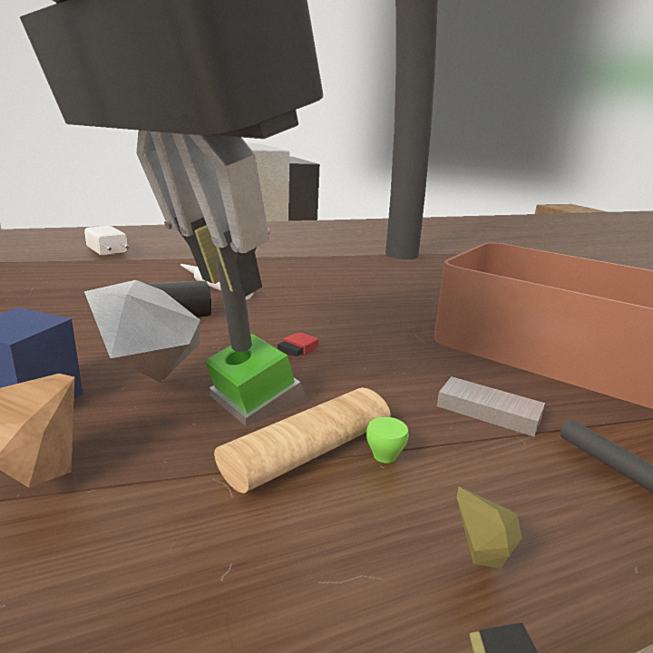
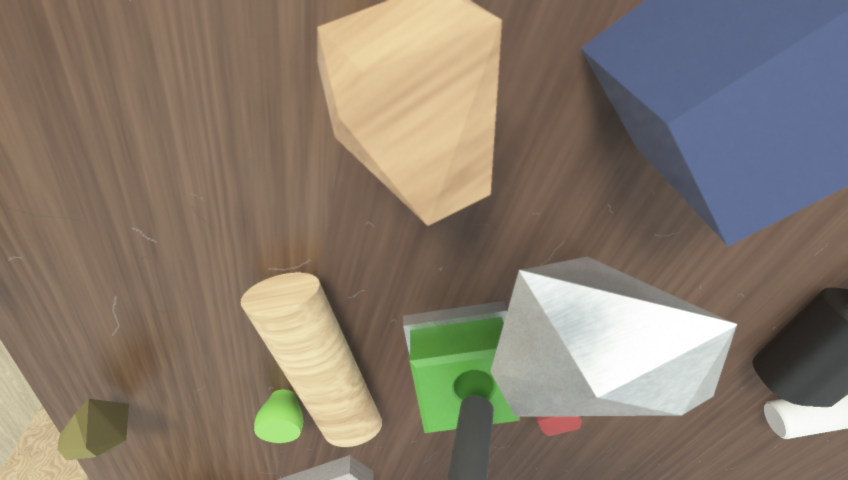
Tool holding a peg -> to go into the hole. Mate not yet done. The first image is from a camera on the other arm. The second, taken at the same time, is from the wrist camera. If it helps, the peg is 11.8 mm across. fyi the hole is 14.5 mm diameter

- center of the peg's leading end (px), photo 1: (241, 344)
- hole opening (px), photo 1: (237, 356)
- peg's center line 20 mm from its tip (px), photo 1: (237, 318)
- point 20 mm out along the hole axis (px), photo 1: (228, 327)
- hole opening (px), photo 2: (474, 387)
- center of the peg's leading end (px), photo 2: (476, 408)
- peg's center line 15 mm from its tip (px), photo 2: (472, 443)
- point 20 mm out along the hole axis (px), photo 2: (481, 430)
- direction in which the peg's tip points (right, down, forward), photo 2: [0.22, -0.42, 0.88]
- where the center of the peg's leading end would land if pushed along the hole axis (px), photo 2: (474, 397)
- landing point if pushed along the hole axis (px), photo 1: (244, 352)
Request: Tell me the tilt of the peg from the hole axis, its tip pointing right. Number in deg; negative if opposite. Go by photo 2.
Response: 13
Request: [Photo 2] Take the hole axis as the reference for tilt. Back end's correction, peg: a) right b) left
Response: a
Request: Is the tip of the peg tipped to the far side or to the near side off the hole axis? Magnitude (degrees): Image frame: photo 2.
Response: 1° to the near side
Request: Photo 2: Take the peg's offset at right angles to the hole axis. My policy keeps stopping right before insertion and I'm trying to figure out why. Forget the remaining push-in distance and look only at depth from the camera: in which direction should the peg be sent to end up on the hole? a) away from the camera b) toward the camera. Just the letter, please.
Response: b
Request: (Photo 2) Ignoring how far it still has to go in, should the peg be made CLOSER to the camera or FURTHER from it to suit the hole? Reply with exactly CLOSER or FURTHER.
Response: CLOSER
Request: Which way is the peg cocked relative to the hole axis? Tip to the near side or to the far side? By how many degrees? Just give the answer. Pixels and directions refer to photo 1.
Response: 12° to the far side
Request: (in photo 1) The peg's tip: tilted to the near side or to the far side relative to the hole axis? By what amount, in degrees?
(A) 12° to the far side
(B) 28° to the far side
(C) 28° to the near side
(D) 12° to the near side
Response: A
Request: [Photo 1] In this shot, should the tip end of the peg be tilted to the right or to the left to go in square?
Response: It should be tilted to the right.
